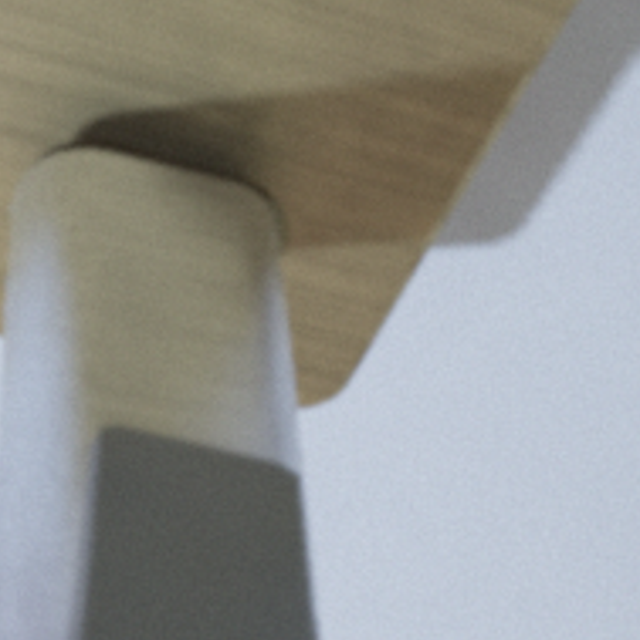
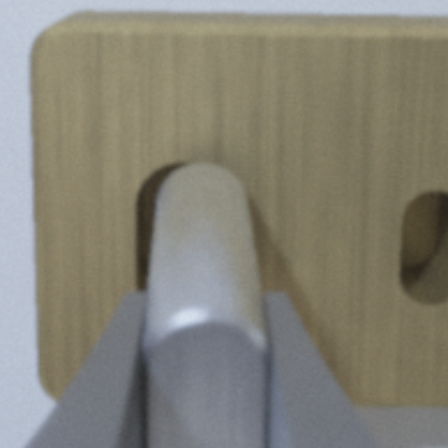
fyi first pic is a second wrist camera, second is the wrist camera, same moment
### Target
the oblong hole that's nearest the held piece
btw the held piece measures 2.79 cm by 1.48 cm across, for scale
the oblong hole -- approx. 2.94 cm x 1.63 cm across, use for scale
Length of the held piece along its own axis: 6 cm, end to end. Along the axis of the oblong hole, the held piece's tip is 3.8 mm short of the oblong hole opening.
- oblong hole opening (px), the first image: (157,216)
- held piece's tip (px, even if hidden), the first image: (146,213)
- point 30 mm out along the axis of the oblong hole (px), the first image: (141,425)
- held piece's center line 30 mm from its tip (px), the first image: (151,431)
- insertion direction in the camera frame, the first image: [0.00, -0.70, 0.72]
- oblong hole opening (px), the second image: (183,246)
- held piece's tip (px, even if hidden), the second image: (201,242)
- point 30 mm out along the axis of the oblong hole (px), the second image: (178,306)
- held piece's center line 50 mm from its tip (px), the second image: (205,383)
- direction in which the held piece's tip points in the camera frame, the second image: [-0.05, -0.28, 0.96]
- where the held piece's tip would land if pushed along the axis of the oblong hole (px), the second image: (202,235)
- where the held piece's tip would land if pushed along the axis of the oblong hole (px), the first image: (148,190)

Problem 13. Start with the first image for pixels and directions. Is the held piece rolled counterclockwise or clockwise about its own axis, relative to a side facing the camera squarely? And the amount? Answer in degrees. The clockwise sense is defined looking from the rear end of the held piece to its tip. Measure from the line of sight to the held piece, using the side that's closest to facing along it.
clockwise, 18.3°

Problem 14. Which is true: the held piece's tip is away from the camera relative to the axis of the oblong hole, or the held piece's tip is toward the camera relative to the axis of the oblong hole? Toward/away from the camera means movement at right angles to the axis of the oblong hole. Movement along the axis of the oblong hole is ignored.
toward

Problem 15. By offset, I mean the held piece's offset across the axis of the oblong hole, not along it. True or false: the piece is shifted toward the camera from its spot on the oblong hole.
True

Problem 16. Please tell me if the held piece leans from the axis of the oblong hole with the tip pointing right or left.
left

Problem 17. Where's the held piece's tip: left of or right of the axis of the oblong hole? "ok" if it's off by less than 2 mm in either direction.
ok

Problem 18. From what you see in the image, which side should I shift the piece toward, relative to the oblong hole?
The right

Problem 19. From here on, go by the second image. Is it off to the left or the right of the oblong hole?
right

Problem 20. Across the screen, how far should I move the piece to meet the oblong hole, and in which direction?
3 mm to the left
